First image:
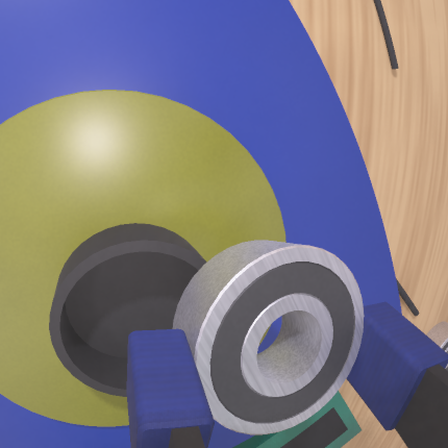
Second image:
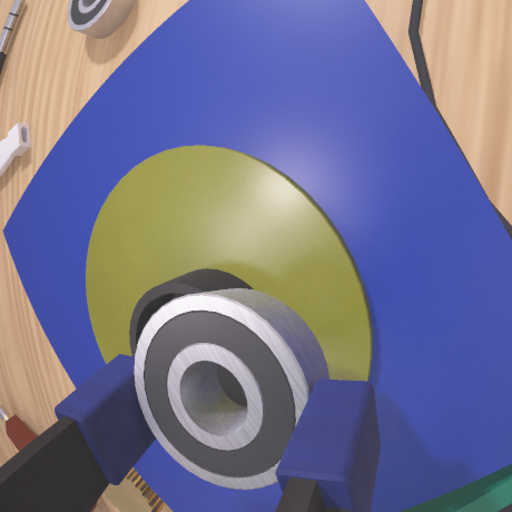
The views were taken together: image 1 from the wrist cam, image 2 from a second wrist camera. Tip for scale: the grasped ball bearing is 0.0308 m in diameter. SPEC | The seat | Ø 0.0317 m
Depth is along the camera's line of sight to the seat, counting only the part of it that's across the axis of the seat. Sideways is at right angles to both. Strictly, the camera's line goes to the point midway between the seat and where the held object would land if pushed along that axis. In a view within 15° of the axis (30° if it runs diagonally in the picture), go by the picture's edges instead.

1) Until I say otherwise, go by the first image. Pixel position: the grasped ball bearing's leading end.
[254, 325]
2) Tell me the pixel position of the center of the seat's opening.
[141, 327]
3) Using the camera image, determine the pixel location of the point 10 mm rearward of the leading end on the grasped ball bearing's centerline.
[282, 342]
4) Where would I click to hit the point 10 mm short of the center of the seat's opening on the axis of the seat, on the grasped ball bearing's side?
[148, 355]
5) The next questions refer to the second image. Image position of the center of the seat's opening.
[189, 364]
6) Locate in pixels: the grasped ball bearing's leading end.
[245, 376]
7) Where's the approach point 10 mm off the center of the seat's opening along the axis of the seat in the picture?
[164, 385]
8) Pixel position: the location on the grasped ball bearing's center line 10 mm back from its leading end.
[220, 394]
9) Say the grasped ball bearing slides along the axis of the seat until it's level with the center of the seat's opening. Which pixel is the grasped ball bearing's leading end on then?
[265, 354]
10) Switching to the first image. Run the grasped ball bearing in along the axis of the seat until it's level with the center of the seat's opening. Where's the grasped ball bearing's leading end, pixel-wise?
[236, 303]
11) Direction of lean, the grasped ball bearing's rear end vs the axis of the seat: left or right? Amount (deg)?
8 deg right
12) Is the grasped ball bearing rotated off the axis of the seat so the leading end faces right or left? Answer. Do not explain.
left
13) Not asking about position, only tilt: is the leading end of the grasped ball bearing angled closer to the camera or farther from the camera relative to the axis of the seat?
farther
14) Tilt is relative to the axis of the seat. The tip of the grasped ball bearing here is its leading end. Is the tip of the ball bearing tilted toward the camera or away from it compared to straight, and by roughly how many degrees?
Away from the camera, 9°
